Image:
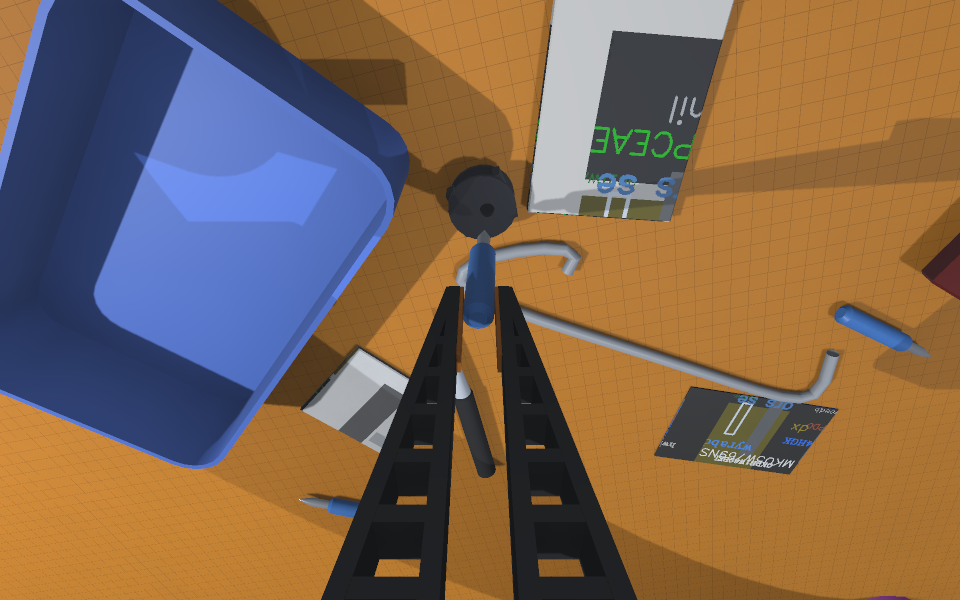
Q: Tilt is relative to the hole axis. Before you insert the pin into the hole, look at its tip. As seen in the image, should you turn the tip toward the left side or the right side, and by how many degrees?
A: The left side, 2 degrees
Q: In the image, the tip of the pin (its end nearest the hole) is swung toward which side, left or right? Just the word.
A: right
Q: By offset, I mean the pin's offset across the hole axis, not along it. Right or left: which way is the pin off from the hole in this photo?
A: It's off to the left.
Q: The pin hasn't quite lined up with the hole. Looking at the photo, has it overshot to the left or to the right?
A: It has overshot to the left.
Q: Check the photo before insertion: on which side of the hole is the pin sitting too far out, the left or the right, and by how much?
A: The left, 1.3 mm
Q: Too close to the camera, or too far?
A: Too far.
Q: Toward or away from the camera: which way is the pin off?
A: Away from the camera
